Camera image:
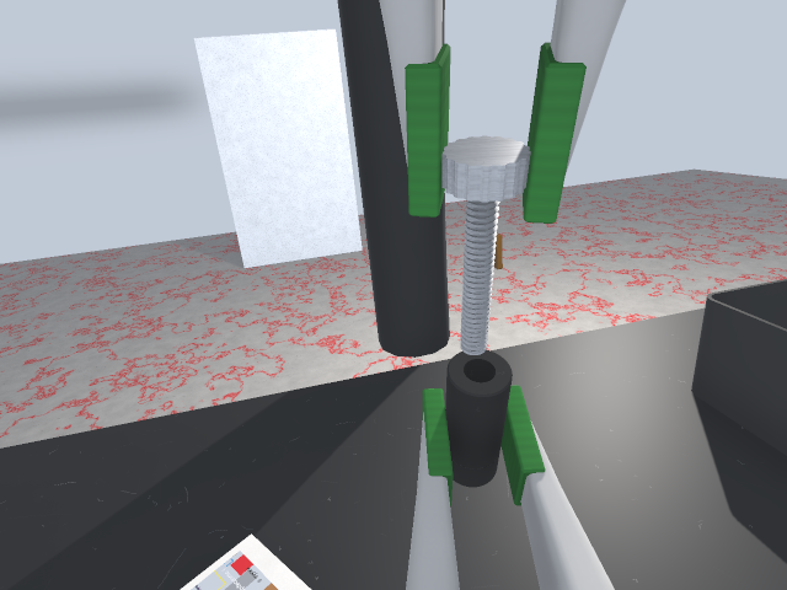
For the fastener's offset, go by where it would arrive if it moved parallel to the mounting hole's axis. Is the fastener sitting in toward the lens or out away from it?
out
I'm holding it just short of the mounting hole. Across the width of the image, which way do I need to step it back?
To the right.
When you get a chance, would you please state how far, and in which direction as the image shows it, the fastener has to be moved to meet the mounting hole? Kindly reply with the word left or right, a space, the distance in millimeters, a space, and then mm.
right 2 mm
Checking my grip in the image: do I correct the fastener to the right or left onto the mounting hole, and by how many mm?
Right, 2 mm
